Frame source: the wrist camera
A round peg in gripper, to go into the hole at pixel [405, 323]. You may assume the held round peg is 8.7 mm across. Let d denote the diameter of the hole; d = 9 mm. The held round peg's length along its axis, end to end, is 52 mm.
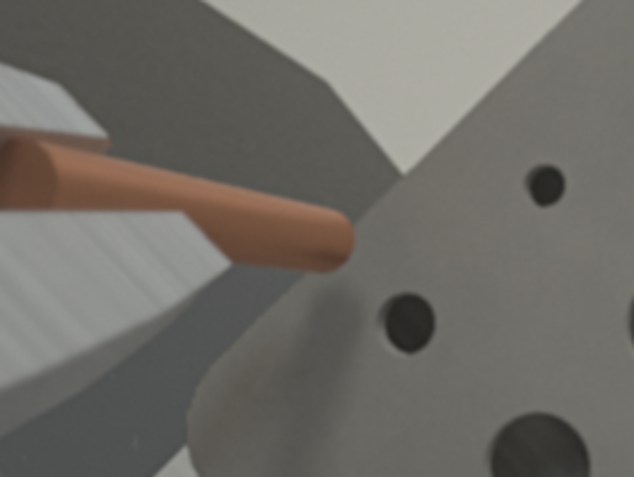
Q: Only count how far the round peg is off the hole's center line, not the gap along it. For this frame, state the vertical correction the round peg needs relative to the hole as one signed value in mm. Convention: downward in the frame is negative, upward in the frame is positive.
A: -10.0 mm
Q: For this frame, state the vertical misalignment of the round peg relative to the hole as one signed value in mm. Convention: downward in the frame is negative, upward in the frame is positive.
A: +10.0 mm
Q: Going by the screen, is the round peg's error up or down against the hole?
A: The error is up on the screen.
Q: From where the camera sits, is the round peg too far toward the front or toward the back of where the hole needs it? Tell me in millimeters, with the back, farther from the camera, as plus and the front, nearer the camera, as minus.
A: +8.9 mm
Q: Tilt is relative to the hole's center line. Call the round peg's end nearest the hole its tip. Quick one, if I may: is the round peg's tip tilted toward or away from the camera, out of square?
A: Toward
